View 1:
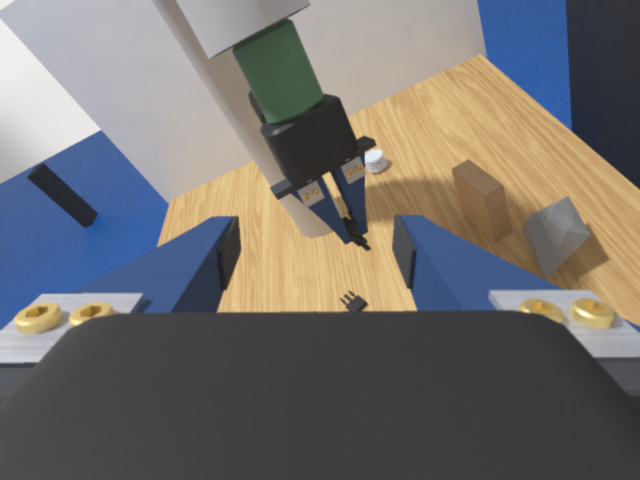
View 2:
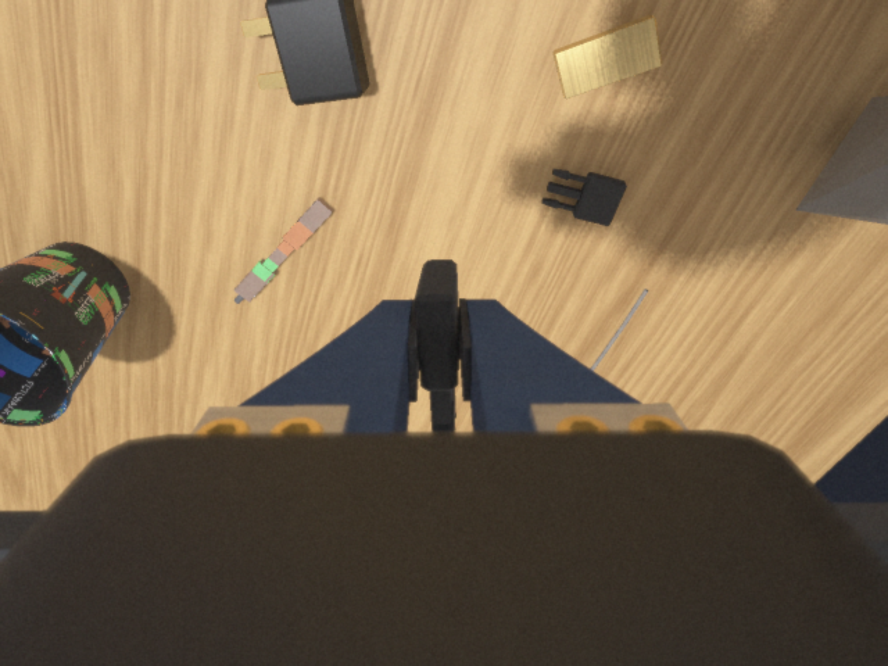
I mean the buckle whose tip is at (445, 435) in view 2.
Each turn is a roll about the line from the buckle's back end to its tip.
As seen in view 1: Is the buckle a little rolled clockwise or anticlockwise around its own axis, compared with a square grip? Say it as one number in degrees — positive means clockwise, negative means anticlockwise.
-3
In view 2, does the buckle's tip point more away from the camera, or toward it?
Away
